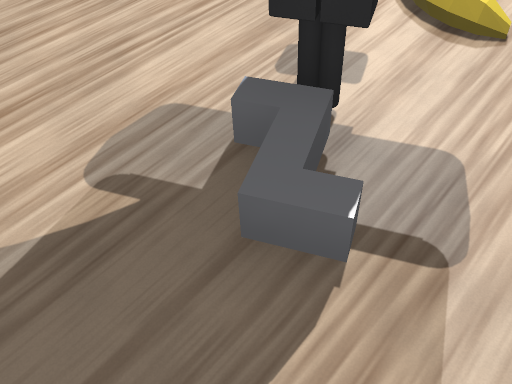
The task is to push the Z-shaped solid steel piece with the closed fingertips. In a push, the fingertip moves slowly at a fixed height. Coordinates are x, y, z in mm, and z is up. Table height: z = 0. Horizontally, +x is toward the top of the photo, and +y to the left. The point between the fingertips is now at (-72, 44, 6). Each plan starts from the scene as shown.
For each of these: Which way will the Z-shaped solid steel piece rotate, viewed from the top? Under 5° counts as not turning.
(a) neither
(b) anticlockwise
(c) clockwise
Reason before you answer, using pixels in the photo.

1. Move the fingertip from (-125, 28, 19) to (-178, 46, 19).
Center of mass: (290, 158)
Path: (367, 149) to (340, 251)
Looking along the push, its line passes 31 mm left of the center of mass.
Pushing on the left turns it clockwise.
Answer: c

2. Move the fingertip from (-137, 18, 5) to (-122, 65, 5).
Center of mass: (290, 158)
Path: (392, 193) to (278, 170)
The line of the push goes through the center of mass.
That leaves almost no lever to turn it.
Answer: a

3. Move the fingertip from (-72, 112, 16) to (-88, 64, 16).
Center of mass: (290, 158)
Path: (182, 88) to (277, 104)
Looking along the push, its line passes 32 mm left of the center of mass.
Pushing on the left turns it clockwise.
Answer: c
